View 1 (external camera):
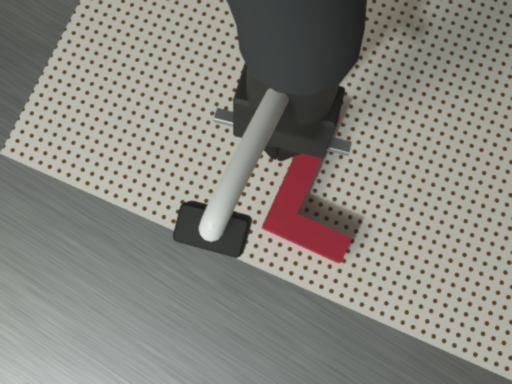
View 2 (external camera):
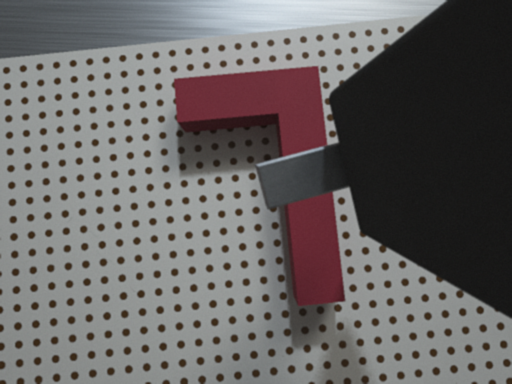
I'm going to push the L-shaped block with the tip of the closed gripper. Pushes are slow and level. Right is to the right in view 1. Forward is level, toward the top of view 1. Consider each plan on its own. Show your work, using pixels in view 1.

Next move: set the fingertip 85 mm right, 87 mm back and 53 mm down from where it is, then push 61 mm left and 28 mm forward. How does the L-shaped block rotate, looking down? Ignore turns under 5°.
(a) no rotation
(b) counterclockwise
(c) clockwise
Center of mass: [306, 192]
Path: [367, 261] to [301, 231]
Looking along the push, its line passes 36 mm left of the center of mass.
Pushing on the left turns it clockwise.
Answer: c

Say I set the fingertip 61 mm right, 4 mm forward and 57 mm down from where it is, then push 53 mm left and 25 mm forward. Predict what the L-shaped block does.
Center of mass: [306, 192]
Path: [339, 167] to [283, 142]
Looking along the push, its line passes 36 mm right of the center of mass.
Pushing on the right turns it counterclockwise.
Answer: It slides, and turns counterclockwise by about 35° (seen from above).
